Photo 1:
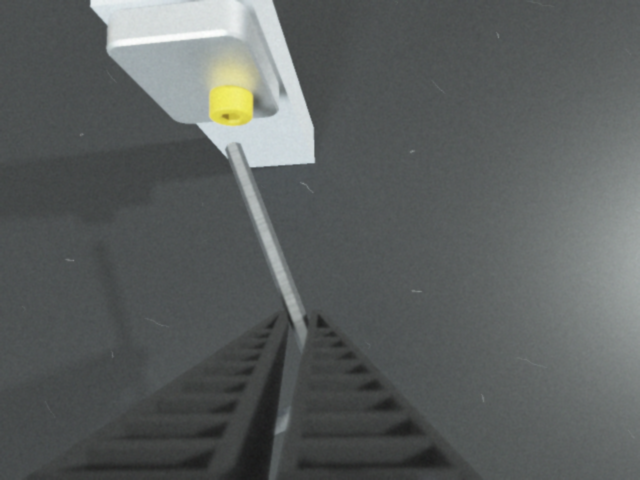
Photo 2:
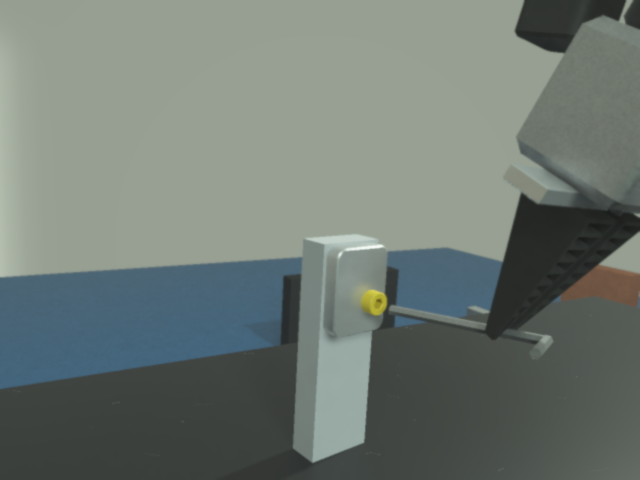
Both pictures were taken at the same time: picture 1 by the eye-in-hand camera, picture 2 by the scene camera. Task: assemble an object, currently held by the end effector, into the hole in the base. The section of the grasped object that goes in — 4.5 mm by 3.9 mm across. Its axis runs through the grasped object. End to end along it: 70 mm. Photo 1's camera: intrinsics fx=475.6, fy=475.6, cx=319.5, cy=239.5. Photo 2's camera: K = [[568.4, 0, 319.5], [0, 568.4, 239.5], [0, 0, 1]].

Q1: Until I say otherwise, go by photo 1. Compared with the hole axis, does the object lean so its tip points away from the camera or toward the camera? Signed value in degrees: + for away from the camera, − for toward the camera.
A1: 6.5

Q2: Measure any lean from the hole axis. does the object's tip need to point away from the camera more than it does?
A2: no

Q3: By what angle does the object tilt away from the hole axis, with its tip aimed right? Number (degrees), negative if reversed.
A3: -19.0

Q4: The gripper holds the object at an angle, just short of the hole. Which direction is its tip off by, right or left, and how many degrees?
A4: Left, 19.0 degrees

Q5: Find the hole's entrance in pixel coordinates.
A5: [231, 118]

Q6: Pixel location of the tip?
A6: [232, 145]

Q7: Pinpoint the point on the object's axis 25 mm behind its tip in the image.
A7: [265, 232]

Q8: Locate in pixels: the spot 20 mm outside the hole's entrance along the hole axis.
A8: [230, 191]

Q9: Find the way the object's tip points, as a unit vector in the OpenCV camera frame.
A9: [-0.37, -0.91, 0.21]

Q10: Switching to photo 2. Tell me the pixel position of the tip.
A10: [390, 309]

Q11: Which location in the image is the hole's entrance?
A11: [378, 304]

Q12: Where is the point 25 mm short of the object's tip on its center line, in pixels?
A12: [442, 320]

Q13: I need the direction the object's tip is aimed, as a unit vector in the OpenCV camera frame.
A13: [-0.85, -0.12, 0.50]

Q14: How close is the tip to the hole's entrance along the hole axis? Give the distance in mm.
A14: 7.4 mm

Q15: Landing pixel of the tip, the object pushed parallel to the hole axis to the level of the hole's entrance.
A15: [379, 305]

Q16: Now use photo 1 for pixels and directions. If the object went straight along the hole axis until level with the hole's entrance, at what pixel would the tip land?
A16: [232, 119]

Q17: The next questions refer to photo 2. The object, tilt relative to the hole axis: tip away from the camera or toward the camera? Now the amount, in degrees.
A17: 18.6° toward

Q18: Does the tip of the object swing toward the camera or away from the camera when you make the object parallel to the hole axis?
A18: Away
